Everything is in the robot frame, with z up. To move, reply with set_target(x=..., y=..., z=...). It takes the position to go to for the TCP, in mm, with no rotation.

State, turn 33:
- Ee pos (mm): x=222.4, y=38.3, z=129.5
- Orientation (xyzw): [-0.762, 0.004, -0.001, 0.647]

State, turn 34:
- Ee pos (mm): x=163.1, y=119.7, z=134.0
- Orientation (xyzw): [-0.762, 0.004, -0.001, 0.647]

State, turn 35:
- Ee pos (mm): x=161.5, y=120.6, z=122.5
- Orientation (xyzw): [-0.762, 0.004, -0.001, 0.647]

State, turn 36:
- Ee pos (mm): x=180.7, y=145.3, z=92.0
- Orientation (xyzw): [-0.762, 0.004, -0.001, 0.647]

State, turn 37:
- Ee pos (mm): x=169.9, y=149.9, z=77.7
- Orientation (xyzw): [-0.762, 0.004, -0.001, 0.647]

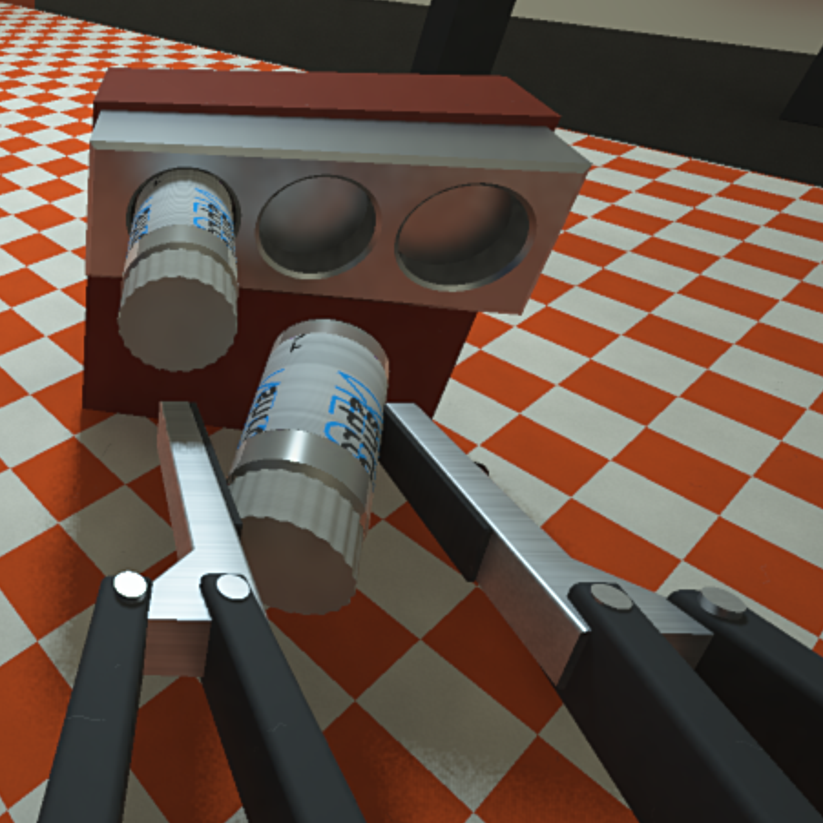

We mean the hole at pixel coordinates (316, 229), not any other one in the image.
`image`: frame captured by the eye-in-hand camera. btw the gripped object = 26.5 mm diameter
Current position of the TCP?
x=169.9, y=149.9, z=77.7
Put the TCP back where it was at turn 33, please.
set_target(x=222.4, y=38.3, z=129.5)
